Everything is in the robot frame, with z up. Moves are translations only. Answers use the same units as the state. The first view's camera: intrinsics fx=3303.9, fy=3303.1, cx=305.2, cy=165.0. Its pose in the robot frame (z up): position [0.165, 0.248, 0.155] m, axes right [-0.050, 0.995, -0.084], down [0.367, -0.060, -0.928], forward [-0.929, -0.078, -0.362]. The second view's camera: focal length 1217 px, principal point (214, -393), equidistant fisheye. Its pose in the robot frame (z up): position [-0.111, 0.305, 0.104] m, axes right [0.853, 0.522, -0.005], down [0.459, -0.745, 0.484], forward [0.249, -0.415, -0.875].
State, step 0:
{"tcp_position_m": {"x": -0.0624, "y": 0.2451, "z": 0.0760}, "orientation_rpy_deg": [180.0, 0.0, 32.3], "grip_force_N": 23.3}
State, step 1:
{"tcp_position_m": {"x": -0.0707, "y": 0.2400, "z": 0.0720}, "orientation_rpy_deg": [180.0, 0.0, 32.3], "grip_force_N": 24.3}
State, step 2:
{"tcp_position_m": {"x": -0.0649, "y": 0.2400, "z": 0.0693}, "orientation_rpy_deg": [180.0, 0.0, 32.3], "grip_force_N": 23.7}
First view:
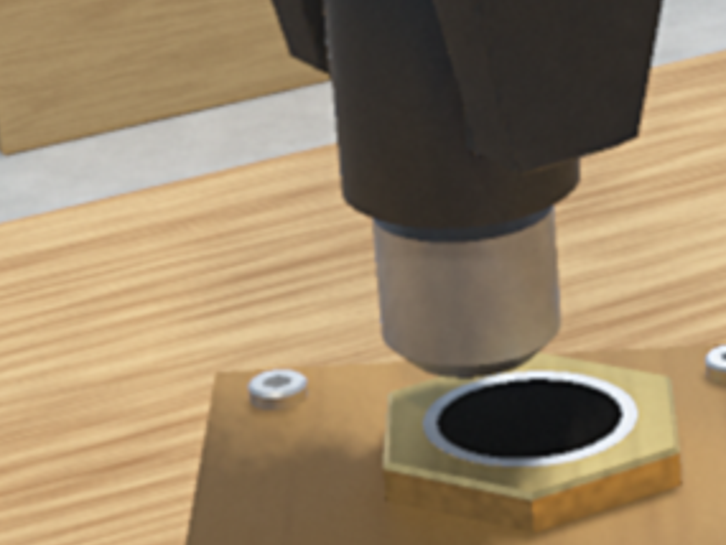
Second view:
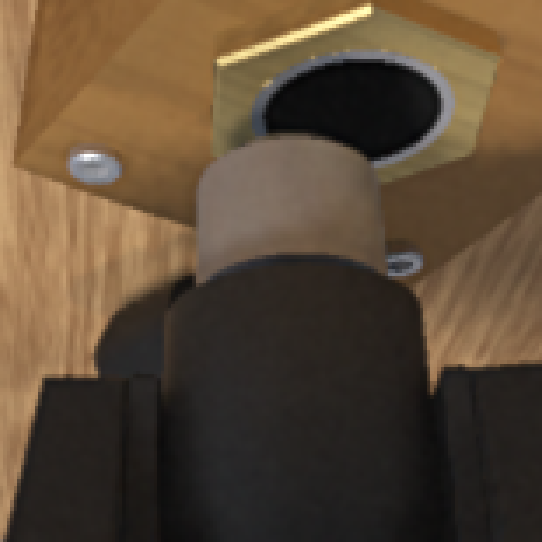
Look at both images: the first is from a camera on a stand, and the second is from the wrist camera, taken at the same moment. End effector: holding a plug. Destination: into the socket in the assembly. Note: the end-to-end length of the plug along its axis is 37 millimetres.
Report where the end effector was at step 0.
{"x": -0.0624, "y": 0.2451, "z": 0.0760}
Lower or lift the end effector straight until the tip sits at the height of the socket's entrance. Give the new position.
{"x": -0.0649, "y": 0.2400, "z": 0.0652}
